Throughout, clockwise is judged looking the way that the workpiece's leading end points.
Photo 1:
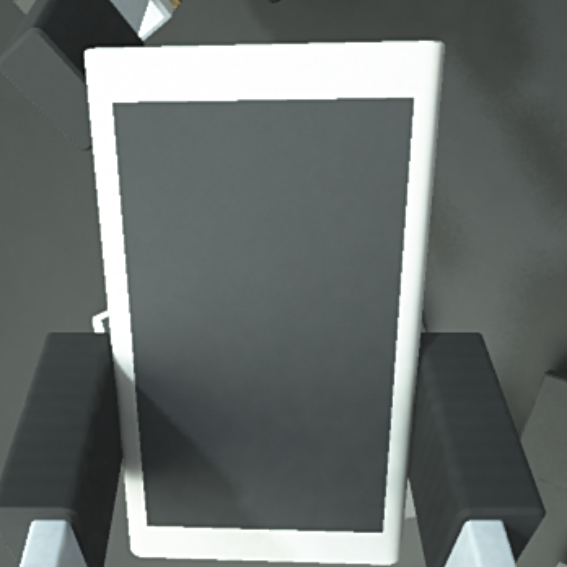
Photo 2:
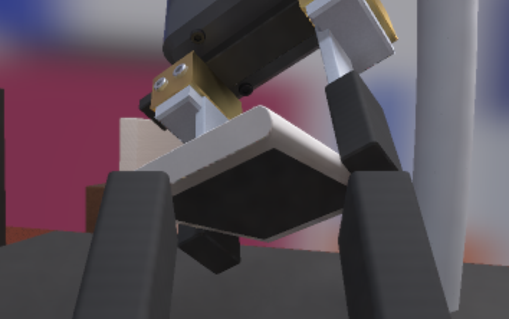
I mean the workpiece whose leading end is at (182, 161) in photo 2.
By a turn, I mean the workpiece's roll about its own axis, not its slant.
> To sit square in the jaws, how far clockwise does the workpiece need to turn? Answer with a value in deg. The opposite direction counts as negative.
4
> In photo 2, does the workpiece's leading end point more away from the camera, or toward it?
toward
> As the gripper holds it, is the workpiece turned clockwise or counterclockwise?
counterclockwise
